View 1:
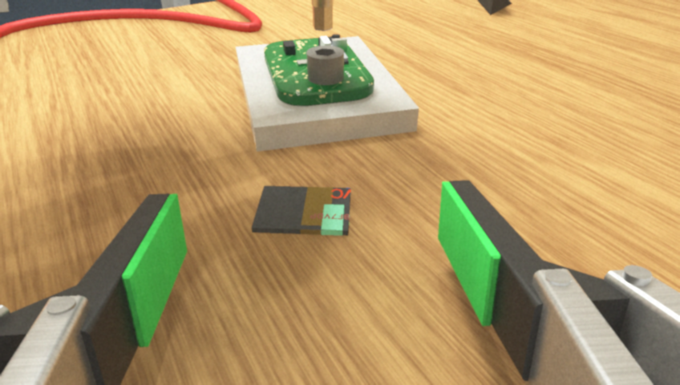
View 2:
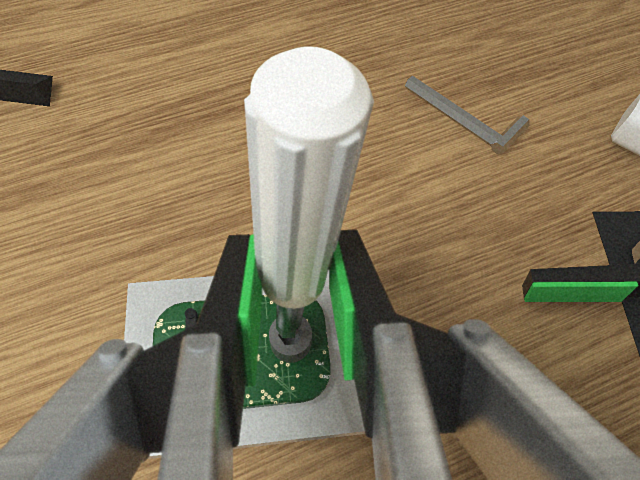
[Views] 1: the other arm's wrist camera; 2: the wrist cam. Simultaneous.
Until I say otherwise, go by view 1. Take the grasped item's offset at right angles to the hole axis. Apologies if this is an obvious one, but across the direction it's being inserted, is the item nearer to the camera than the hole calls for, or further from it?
further
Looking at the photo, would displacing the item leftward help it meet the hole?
No
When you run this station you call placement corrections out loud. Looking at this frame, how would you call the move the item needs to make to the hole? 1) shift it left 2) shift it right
2
